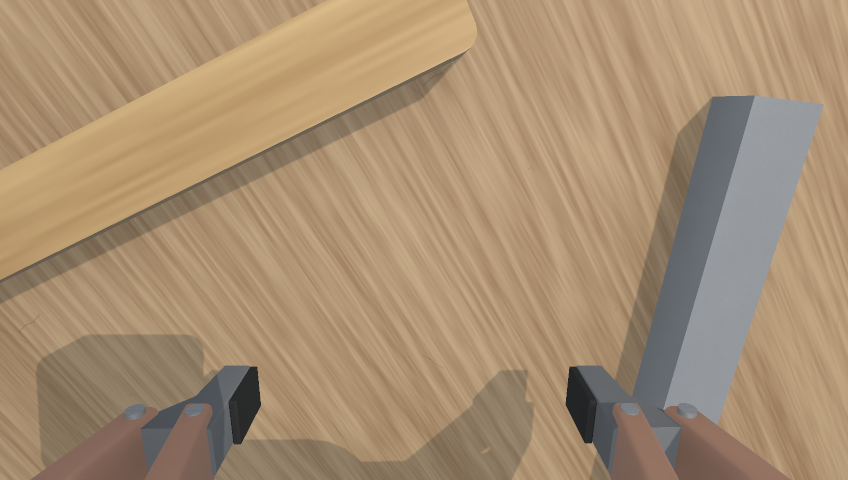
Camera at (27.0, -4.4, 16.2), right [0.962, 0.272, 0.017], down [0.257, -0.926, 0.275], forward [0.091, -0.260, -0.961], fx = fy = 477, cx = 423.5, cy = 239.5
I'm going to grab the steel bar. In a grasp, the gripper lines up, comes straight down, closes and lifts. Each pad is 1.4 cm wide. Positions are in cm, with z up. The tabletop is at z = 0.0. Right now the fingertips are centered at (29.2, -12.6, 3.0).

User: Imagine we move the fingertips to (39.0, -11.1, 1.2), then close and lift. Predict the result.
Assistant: It's held firmly, and lifts cleanly.

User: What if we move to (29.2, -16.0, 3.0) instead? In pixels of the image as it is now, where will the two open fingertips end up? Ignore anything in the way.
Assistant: (241, 472) and (531, 470)

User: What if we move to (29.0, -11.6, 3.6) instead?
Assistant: (250, 365) and (576, 365)
